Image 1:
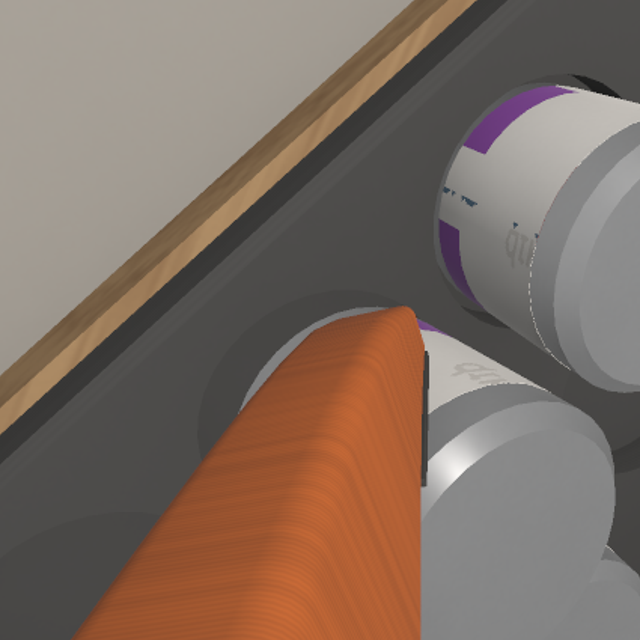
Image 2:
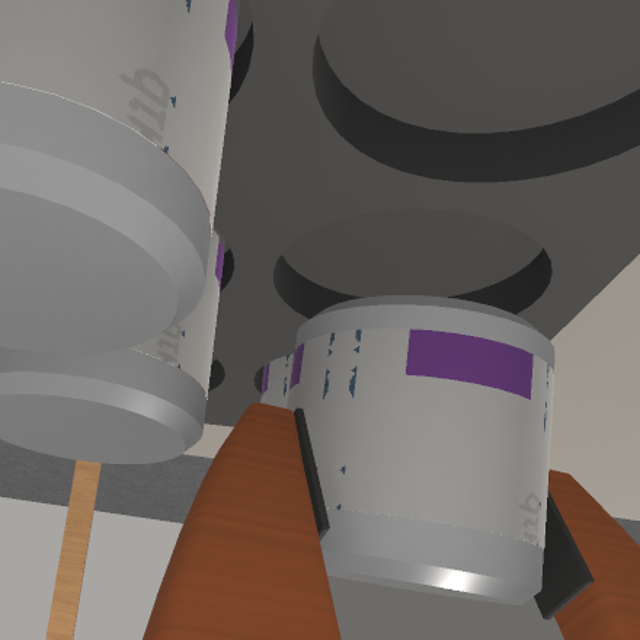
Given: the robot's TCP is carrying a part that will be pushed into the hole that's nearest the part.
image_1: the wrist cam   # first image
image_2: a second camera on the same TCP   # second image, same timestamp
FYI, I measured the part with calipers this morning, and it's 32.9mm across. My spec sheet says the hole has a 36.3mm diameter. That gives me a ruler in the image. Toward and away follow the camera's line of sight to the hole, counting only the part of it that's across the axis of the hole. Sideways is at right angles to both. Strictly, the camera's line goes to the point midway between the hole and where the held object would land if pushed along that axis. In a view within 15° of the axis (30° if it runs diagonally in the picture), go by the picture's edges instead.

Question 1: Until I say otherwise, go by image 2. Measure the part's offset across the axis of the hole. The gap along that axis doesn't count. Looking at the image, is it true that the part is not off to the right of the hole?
No
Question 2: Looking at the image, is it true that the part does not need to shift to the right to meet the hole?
Yes
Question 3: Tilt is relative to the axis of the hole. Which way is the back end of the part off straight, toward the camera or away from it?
Away from the camera, by 6°.
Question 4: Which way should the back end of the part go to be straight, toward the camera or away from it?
Toward the camera, by 6°.
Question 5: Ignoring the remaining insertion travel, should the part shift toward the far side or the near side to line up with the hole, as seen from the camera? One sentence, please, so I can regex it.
It should shift toward the near side.
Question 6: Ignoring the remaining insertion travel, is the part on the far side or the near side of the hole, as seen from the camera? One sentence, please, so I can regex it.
It is on the far side.
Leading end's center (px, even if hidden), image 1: (344, 423)
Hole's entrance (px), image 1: (329, 413)
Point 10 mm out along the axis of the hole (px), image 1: (358, 449)
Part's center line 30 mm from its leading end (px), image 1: (490, 543)
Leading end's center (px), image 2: (420, 334)
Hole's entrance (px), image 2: (405, 283)
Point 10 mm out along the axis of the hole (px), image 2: (403, 349)
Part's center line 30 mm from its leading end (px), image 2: (398, 556)
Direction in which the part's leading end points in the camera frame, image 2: [0.17, -0.96, 0.23]
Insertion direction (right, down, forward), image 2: [0.14, -0.93, 0.35]
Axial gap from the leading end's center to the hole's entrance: 7 mm
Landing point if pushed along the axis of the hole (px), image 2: (421, 288)
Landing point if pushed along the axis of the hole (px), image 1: (324, 398)
